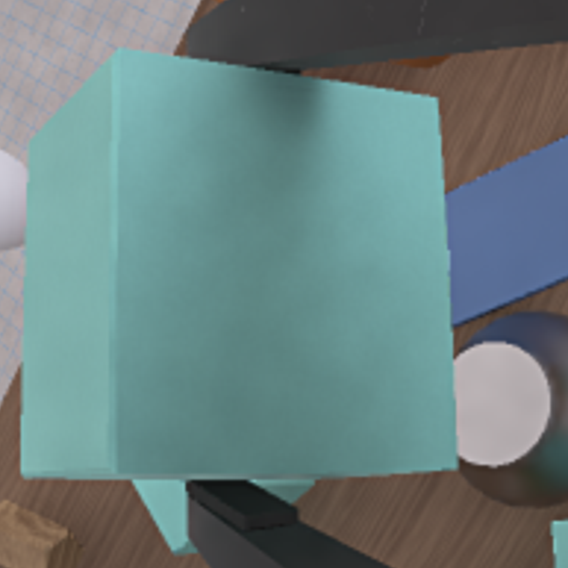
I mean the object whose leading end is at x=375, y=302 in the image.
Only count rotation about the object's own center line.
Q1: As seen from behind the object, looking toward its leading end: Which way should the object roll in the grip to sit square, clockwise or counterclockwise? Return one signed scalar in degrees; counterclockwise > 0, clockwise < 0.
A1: -16
